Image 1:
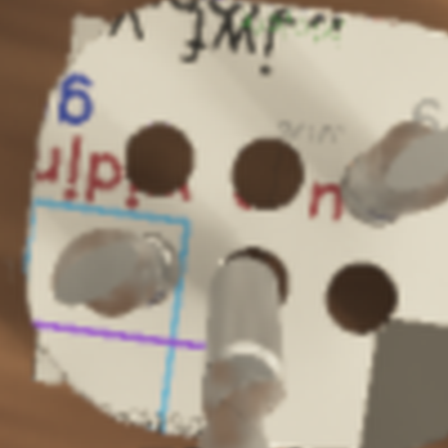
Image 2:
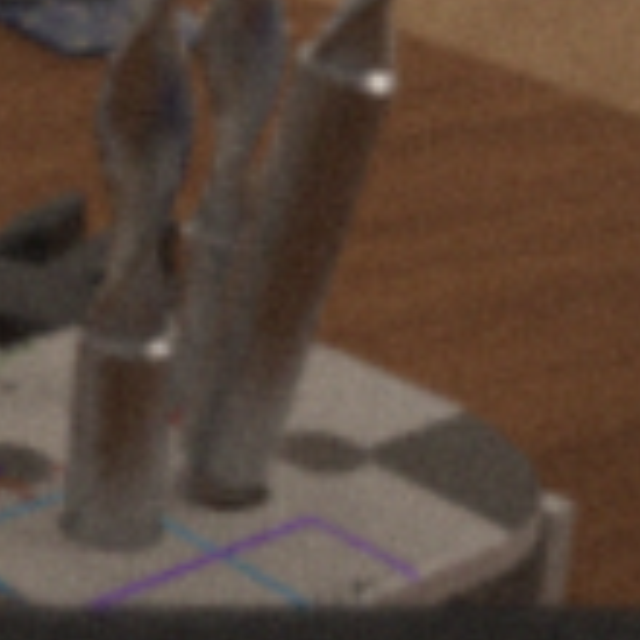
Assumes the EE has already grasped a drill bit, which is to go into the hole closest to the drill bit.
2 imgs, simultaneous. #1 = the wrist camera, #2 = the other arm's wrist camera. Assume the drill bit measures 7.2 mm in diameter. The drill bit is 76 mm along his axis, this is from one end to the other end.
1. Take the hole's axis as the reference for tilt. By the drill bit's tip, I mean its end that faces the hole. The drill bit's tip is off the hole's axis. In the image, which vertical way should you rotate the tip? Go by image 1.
Down
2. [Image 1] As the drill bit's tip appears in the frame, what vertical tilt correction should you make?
Tip tilted down
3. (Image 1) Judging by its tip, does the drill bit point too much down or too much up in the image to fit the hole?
up
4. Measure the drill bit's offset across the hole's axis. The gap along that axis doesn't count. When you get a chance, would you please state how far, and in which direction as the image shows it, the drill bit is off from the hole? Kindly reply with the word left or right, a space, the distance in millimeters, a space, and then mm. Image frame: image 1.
left 1 mm
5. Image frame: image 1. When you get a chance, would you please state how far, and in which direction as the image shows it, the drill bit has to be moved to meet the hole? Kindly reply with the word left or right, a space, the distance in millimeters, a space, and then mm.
right 1 mm
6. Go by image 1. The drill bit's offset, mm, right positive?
-1 mm
